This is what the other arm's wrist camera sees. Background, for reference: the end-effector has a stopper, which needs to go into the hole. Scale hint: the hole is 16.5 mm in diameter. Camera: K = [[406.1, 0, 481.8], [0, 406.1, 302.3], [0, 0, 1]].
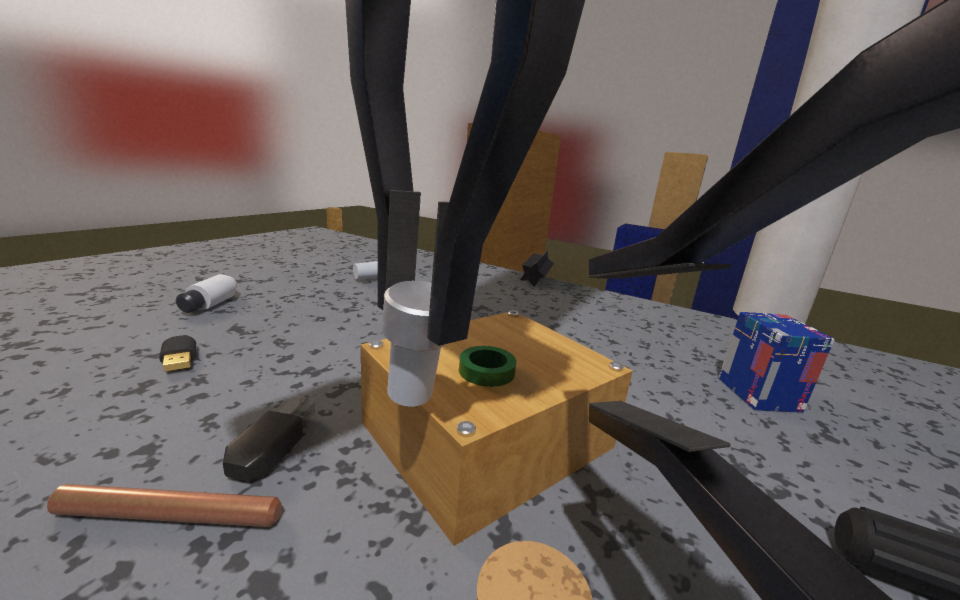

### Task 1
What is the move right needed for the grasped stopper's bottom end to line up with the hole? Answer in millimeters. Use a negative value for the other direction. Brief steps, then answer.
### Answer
Bottom at (410, 391), hole at (488, 358)
Gap along the axis ≈ 2.2 mm
Pushed straight in, it lands at (409, 396)
Its miss has a component of 74.7 px left
Scale that way ≈ 2.58 px/mm
Offset = 74.7 / 2.58 = 29.0 mm
Final answer: 29.0

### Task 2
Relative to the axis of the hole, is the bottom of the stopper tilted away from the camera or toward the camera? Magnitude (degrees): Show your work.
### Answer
Bottom at (410, 391)
30 mm back along its center line: (419, 316)
If it were straight, that would be at (412, 311)
The difference has a component of 3.7 px toward the camera
At about 1.23 px/mm, that's 3.7 / 1.23 = 3.0 mm
Its top leans asin(3.0 / 30) = 6° that way, so its bottom points away from the camera
Final answer: Away, 6°

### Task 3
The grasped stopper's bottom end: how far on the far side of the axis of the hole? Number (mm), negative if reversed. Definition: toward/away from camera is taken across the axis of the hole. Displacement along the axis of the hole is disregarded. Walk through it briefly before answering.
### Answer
Bottom at (410, 391), hole at (488, 358)
Gap along the axis ≈ 2.2 mm
Pushed straight in, it lands at (409, 396)
Its miss has a component of 42.2 px toward the camera
Scale that way ≈ 1.33 px/mm
Offset = 42.2 / 1.33 = 31.7 mm
Final answer: -31.7

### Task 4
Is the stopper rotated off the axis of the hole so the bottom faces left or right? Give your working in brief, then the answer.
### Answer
Bottom at (410, 391)
30 mm back along its center line: (419, 316)
If it were straight, that would be at (412, 311)
The difference has a component of 8.9 px right
At about 3.16 px/mm, that's 8.9 / 3.16 = 2.8 mm
Its top leans asin(2.8 / 30) = 5° that way, so its bottom points left
Final answer: Left

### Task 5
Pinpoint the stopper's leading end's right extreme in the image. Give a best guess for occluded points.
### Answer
(432, 394)

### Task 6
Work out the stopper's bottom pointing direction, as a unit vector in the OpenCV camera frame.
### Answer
[-0.18, 0.88, 0.43]
